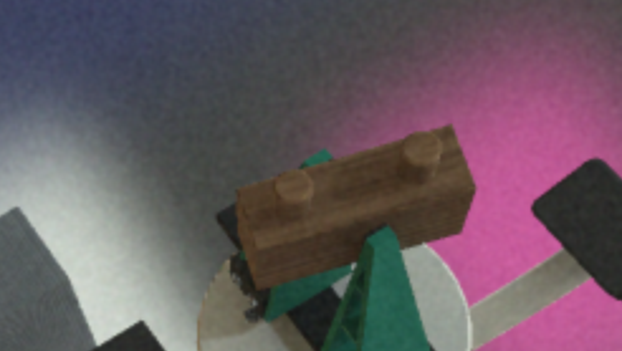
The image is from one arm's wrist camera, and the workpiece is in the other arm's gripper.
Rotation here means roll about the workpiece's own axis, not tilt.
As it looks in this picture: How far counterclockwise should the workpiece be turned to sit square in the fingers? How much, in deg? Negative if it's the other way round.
17
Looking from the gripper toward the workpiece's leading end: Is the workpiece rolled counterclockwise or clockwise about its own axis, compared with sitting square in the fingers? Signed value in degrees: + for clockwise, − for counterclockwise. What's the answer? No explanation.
-17
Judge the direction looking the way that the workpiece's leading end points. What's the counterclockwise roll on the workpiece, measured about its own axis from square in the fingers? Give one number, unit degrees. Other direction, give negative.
17
